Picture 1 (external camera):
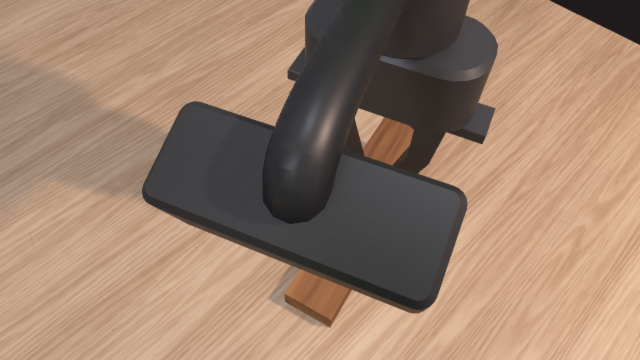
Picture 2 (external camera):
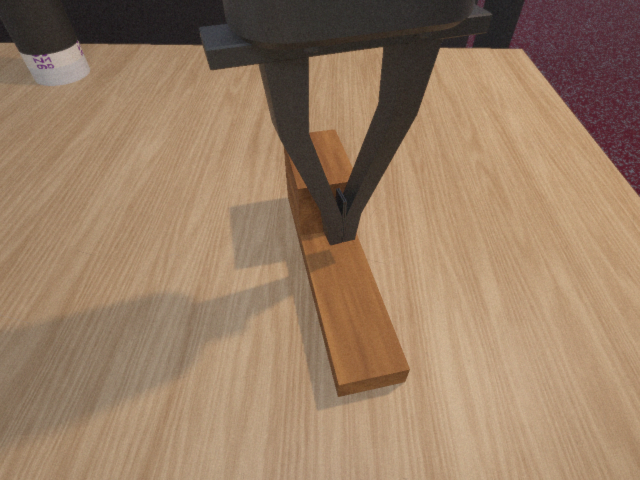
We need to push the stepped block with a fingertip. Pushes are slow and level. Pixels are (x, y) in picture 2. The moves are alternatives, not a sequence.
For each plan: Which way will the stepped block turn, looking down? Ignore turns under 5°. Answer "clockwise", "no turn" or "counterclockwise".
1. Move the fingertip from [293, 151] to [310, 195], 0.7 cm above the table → no turn
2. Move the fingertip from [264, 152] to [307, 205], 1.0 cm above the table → no turn
